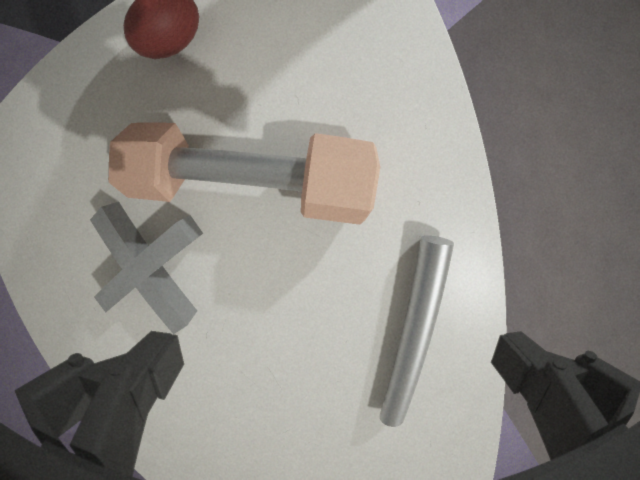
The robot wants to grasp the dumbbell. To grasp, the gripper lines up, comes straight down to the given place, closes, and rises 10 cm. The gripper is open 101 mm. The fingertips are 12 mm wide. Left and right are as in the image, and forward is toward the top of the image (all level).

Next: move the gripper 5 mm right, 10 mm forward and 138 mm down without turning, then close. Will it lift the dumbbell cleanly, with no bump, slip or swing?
No.

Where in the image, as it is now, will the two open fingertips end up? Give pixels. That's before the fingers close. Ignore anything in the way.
(263, 221) and (404, 224)

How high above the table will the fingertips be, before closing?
34 mm

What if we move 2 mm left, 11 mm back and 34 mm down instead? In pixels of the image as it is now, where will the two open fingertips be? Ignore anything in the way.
(212, 323) and (447, 325)

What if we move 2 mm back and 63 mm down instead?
(231, 278) and (432, 281)
